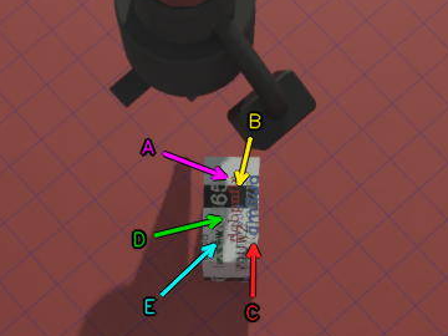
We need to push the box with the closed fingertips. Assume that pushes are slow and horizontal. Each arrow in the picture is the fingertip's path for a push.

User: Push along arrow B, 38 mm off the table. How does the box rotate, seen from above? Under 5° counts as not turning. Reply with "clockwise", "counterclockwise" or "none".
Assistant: none
